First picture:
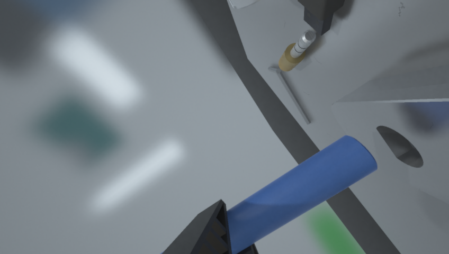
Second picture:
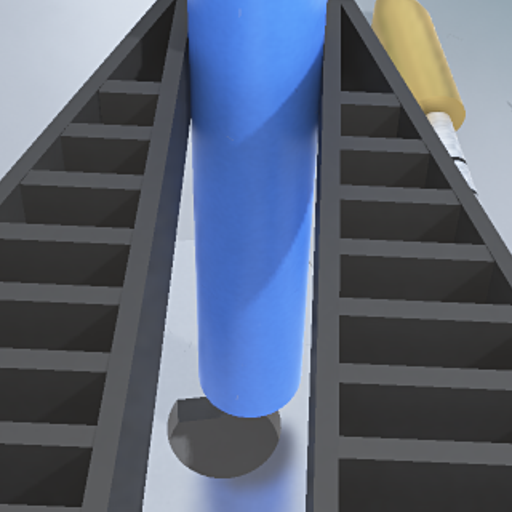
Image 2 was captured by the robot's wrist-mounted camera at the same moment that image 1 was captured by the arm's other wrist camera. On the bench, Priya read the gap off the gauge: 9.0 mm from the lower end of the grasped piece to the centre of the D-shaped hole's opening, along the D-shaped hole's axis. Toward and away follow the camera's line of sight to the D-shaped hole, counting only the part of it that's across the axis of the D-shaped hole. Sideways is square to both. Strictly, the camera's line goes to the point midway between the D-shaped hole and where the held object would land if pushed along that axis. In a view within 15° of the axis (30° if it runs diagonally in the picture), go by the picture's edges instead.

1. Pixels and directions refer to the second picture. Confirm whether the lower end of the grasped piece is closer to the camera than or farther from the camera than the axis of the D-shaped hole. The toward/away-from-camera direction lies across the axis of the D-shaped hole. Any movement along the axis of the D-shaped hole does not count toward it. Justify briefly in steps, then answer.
The second picture: tip at (250, 374), D-shaped hole at (224, 425)
The first picture: tip at (360, 151), D-shaped hole at (397, 146)
Let g be the gap along the axis, d the offset away from the second picture's camera, and s the offset to the right in the second picture
s ≈ 3.4 mm
In the second picture it looks 6.6 mm out along the axis: 0.51 g + 0.86 d - 0.02 s = 6.6
In the first picture it looks 8.3 mm out along the axis: 0.93 g + 0.3 d - 0.22 s = 8.3
Solving: g = 8.9 mm, d = 2.5 mm
=> farther

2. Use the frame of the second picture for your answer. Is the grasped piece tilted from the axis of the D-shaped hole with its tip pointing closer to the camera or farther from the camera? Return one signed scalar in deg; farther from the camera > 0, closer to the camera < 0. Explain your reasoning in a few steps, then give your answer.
If it were straight, the grasped piece would be seen about 33° from end-on
It's seen about 33° from end-on
Its back end leans 33 - 33 = 0°
=> 0

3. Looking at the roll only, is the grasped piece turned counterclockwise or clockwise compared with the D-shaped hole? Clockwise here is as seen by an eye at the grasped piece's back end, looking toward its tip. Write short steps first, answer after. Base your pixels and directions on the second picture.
Across its tip, its midline runs from (203, 372) to (296, 376)
Matched to the D-shaped hole, that would run from (203, 379) to (296, 369)
So it's rolled about 10° clockwise
=> clockwise

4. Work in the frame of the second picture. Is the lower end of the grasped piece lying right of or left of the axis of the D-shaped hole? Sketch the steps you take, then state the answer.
Tip at (250, 374), D-shaped hole at (224, 425)
Gap along the axis ≈ 9.0 mm
Pushed straight in, it lands at (249, 410)
Its miss has a component of 24.8 px right
Scale that way ≈ 7.25 px/mm
Offset = 24.8 / 7.25 = 3.4 mm
=> right
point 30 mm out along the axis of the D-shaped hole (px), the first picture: (313, 196)
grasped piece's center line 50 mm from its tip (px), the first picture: (236, 228)
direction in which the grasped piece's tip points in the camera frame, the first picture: [0.80, -0.58, -0.15]
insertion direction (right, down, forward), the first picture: [0.80, -0.57, -0.15]
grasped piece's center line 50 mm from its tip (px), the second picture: (255, 111)
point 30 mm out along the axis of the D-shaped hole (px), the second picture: (224, 293)
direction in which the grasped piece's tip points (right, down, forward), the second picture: [-0.05, 0.74, 0.67]
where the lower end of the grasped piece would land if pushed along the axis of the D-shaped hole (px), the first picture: (386, 135)
